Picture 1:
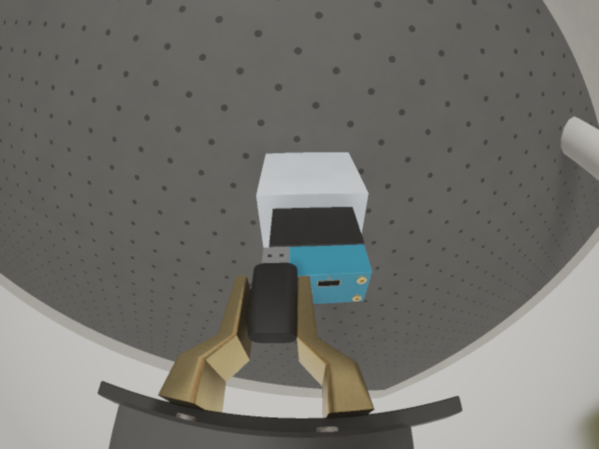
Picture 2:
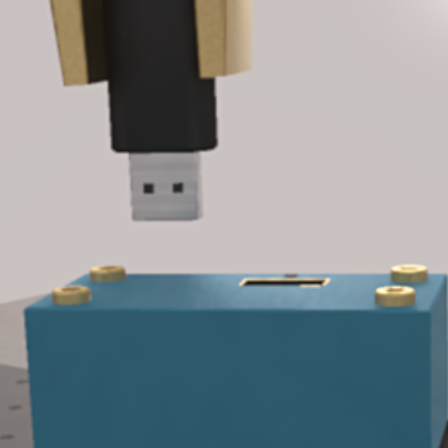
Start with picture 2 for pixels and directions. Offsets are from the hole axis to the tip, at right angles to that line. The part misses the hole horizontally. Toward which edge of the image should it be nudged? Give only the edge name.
right

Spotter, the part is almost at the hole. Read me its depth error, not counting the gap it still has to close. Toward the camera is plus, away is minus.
-38 mm

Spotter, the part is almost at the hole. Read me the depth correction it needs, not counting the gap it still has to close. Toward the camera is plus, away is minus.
+38 mm
